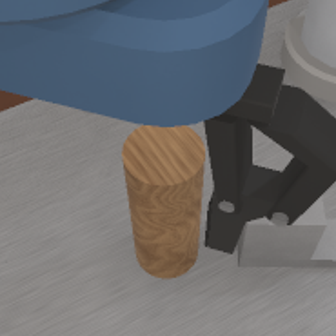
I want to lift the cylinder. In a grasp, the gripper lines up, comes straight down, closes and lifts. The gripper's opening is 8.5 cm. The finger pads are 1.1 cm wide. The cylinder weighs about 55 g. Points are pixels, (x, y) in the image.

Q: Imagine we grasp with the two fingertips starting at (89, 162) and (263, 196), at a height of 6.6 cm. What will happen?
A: It's held firmly, and lifts cleanly.
